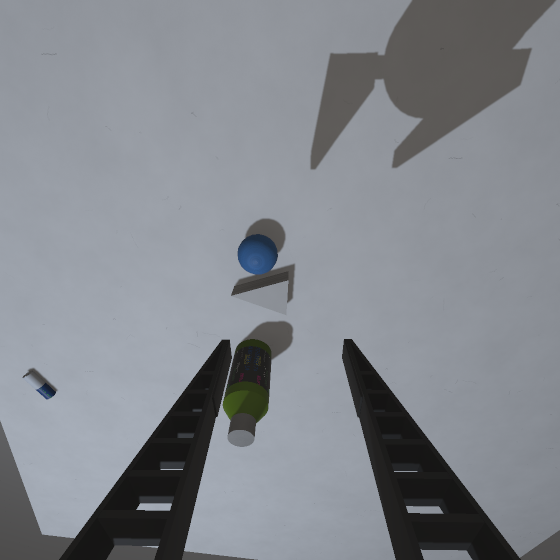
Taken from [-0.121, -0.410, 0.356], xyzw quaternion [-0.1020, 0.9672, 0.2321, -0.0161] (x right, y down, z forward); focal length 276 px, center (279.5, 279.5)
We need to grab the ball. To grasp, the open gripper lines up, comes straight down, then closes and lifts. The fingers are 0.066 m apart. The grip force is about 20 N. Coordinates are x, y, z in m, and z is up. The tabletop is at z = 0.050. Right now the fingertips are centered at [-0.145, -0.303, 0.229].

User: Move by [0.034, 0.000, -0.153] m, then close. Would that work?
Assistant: Yes

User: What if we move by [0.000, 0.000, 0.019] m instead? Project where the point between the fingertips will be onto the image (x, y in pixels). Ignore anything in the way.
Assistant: [286, 372]

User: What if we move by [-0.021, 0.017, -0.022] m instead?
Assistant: [309, 350]
